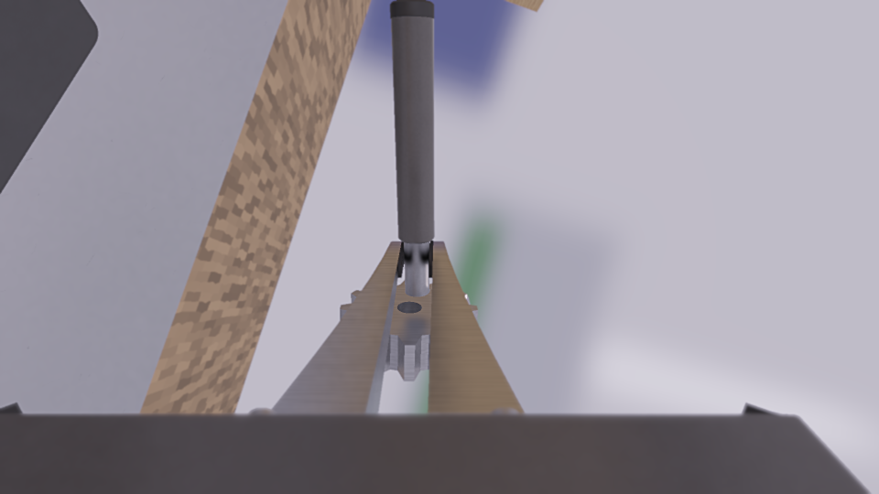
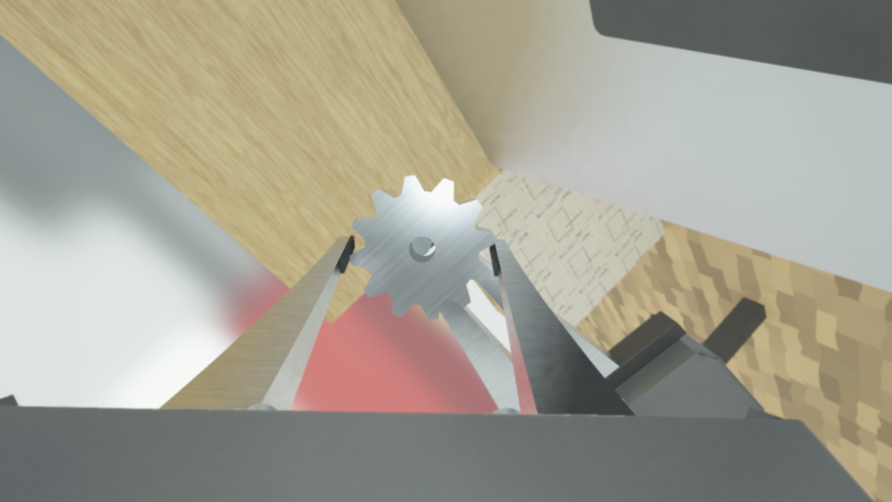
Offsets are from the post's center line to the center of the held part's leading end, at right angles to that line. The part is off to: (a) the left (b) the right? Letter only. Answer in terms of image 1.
a
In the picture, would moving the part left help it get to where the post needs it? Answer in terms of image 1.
No
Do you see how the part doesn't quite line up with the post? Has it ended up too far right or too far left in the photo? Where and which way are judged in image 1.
It's ended up too far left.
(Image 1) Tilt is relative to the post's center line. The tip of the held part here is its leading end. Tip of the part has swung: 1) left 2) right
2
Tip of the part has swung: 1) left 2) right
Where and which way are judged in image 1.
2
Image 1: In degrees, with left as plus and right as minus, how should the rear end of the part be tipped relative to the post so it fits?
-2.4°
